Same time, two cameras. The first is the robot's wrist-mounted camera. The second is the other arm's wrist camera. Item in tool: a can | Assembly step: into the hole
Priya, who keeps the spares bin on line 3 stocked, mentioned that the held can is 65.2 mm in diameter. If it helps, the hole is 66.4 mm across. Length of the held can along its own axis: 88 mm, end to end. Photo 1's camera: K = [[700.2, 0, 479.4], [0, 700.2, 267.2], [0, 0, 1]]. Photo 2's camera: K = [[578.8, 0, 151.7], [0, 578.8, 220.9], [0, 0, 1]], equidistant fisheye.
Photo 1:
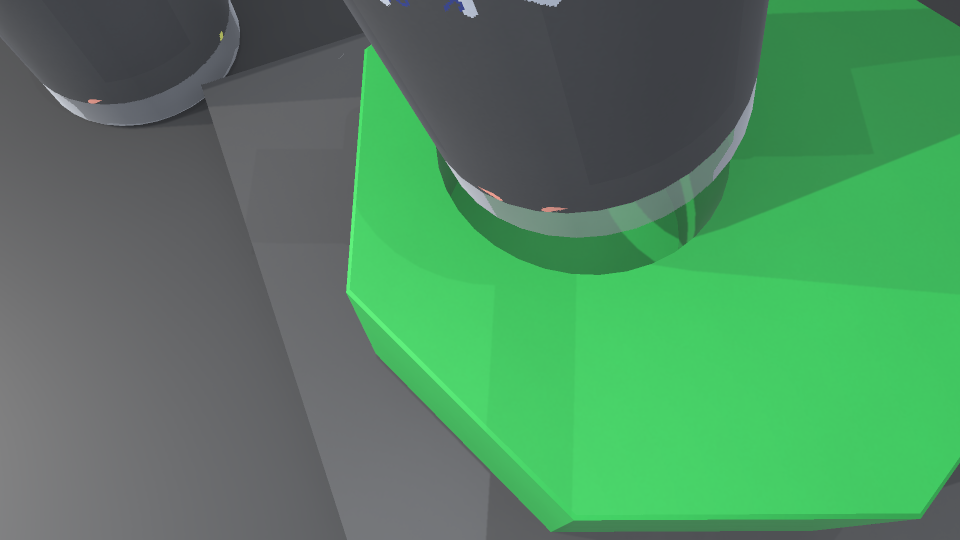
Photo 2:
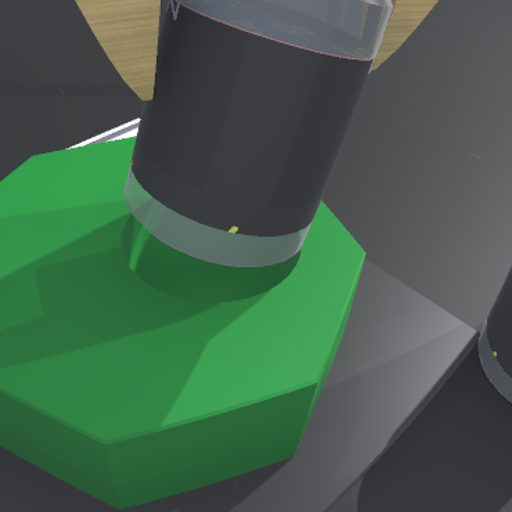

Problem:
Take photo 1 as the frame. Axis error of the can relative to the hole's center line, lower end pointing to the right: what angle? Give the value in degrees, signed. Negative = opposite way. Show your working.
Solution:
Lower end at [588, 99]
20 mm back along its center line: [575, 38]
If it were straight, that would be at [604, 33]
The difference has a component of 27.2 px to the left
At about 5.41 px/mm, that's 27.2 / 5.41 = 5.0 mm
Its top leans asin(5.0 / 20) = 14° that way, so its lower end points to the right
Final answer: 14
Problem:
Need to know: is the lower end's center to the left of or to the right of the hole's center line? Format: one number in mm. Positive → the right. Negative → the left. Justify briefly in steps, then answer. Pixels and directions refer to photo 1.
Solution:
Lower end at [588, 99], hole at [582, 139]
Gap along the axis ≈ 12.3 mm
Pushed straight in, it lands at [581, 132]
Its miss has a component of 2.9 px to the left
Scale that way ≈ 4.43 px/mm
Offset = 2.9 / 4.43 = 0.7 mm
Final answer: -0.7
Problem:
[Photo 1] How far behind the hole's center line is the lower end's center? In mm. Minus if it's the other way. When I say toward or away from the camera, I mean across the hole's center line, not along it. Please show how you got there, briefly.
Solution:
Photo 1: lower end at [588, 99], hole at [582, 139]
Photo 2: lower end at [214, 213], hole at [211, 236]
Let g be the gap along the axis, d the offset away from photo 1's camera, and s the offset to the right in photo 1
s ≈ -0.7 mm
In photo 1 it looks 8.4 mm out along the axis: 0.57 g + 0.82 d = 8.4
In photo 2 it looks 8.4 mm out along the axis: 0.77 g - 0.64 d - 0.09 s = 8.4
Solving: g = 12.3 mm, d = 1.7 mm
Final answer: 1.7
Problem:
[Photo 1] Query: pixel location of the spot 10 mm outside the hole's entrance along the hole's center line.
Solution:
[588, 113]
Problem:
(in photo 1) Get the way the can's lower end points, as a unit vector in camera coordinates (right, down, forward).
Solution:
[0.27, 0.35, 0.90]
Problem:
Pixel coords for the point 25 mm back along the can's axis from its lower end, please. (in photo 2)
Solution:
[234, 150]
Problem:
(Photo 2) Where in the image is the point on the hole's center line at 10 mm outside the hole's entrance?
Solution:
[212, 215]
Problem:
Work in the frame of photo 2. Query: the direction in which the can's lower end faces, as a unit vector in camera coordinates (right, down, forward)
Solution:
[-0.21, 0.82, 0.52]
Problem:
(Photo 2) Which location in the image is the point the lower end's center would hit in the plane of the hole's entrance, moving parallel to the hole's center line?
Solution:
[213, 239]
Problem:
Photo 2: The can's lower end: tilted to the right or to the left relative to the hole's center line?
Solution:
left
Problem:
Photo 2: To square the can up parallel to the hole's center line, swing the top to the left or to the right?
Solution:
left
